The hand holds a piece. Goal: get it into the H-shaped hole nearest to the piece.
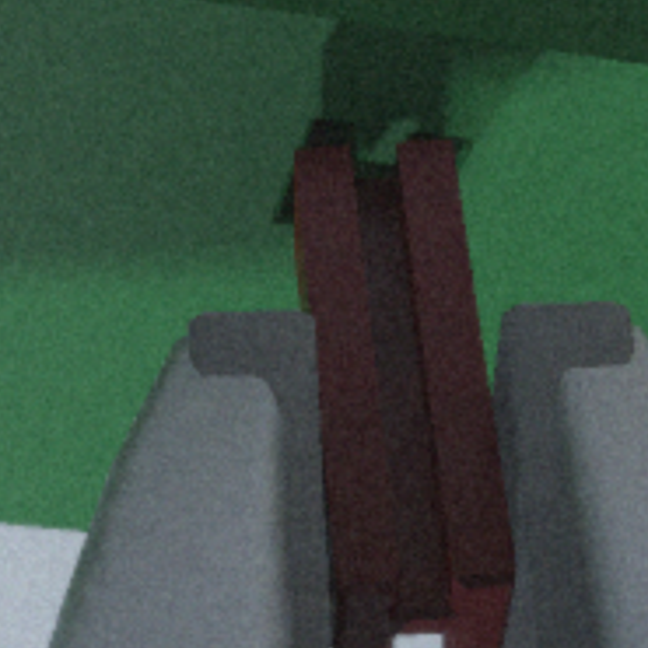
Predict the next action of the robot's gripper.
Tilt the piece's rear end 2 degrees to the left, pivoting on its leading end. Roll it 14 degrees clockwise, as seen from its rear end. Move the piece 2.6 mm further from the camera. Then push it straight in.
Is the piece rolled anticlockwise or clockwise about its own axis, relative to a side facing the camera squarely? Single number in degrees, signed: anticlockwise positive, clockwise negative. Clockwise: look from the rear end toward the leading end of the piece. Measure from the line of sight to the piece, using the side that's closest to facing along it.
-6
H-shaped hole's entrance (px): [370, 182]
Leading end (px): [369, 186]
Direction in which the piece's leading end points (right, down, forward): [-0.06, -0.82, 0.57]
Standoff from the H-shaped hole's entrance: 2.4 mm
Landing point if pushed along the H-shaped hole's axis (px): [367, 151]
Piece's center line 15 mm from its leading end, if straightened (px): [386, 427]
